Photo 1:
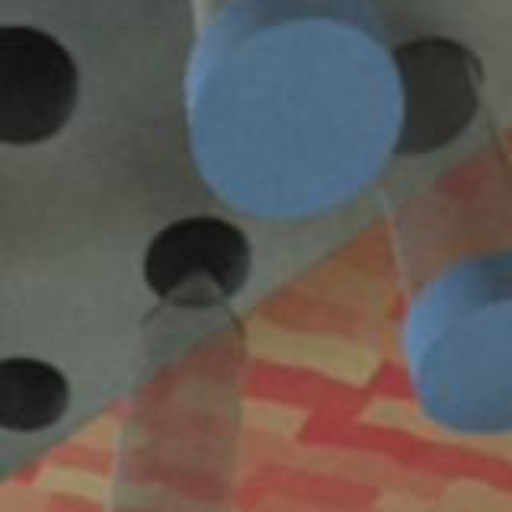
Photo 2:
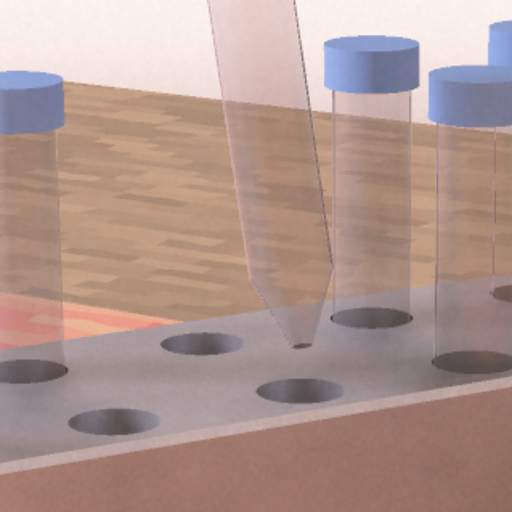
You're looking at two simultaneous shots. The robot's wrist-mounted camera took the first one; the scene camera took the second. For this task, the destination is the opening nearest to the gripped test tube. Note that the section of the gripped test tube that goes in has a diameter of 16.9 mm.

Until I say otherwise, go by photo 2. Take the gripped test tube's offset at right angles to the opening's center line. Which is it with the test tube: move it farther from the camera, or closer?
Move it closer to the camera, 2.8 mm.
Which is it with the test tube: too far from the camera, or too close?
Too far from the camera, 2.8 mm.
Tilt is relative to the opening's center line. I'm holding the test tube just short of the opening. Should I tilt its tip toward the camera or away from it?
Away from the camera.
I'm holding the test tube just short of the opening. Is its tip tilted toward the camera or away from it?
Toward the camera.
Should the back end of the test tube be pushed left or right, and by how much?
Right, 7.8°
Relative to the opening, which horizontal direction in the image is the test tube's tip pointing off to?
Right
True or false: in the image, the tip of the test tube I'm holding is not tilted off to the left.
True
